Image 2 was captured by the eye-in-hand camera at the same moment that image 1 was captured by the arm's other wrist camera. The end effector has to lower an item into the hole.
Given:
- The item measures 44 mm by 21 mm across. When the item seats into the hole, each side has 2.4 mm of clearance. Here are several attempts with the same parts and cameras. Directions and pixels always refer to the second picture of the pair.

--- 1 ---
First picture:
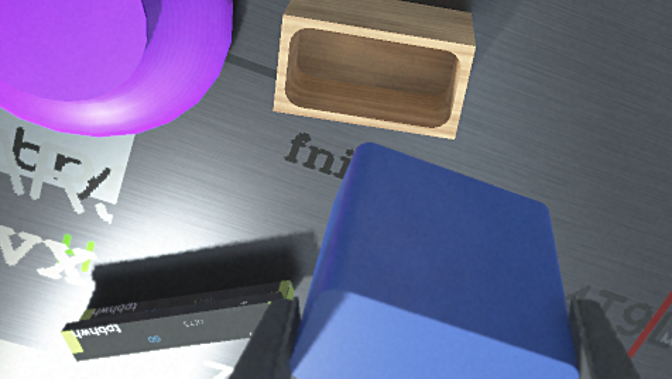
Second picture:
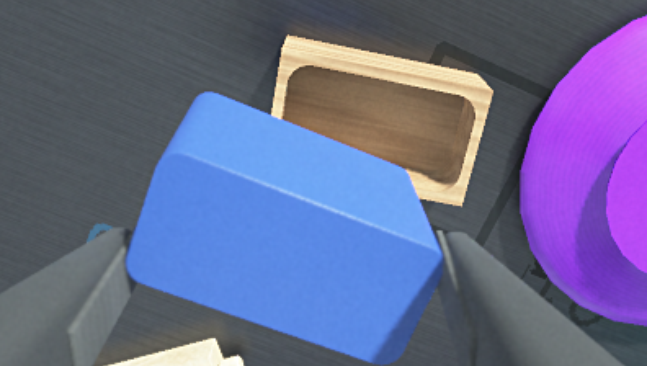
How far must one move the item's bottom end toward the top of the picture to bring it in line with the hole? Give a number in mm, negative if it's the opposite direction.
-3.3
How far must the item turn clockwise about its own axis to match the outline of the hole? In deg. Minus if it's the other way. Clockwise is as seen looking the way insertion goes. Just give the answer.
-11
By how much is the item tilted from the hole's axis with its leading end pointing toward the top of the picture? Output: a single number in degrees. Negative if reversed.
0

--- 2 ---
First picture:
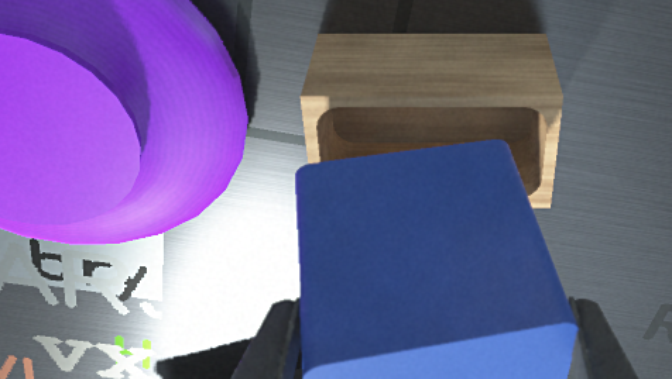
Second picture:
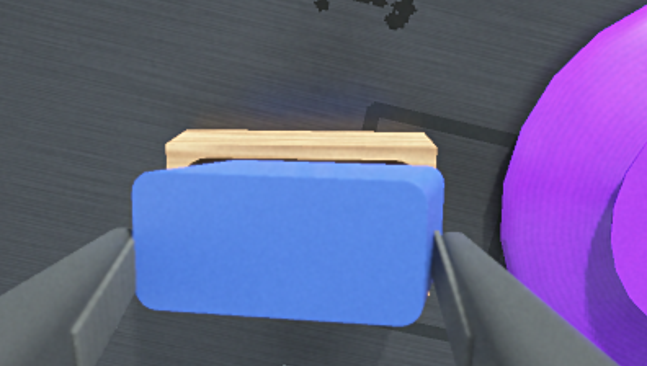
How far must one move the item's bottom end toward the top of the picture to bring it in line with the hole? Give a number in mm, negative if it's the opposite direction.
-2.5
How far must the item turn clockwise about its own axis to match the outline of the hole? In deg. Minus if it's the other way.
0
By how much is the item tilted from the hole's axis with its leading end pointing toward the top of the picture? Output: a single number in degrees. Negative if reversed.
-6

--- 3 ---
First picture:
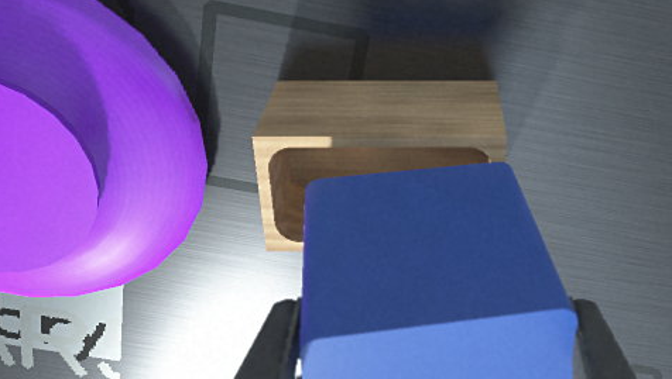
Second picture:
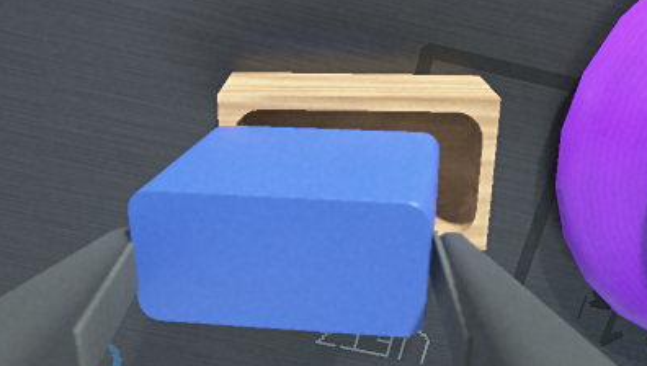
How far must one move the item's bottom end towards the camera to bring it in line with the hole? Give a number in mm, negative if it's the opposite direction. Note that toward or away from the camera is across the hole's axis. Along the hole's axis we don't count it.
-0.2
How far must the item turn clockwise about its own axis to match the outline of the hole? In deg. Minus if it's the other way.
1
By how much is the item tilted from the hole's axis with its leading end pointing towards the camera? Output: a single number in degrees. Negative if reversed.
0

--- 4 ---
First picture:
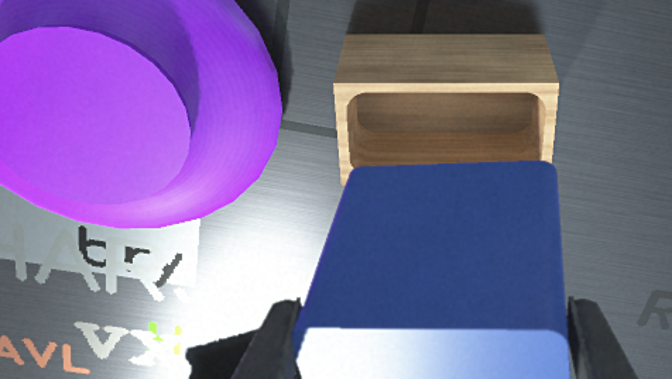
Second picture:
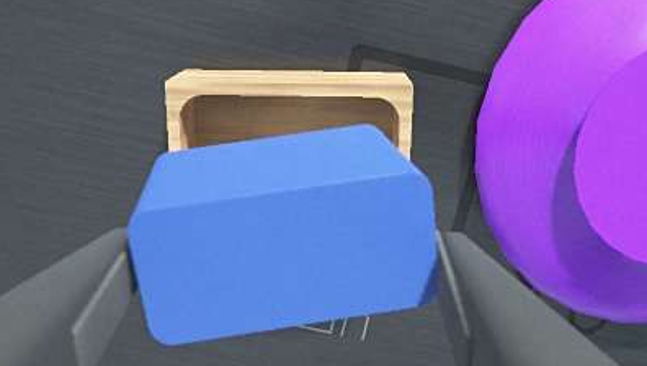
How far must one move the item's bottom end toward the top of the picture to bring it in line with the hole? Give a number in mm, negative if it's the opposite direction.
1.8
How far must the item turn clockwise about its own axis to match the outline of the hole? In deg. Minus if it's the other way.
8
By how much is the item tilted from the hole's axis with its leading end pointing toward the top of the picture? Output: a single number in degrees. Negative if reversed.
0
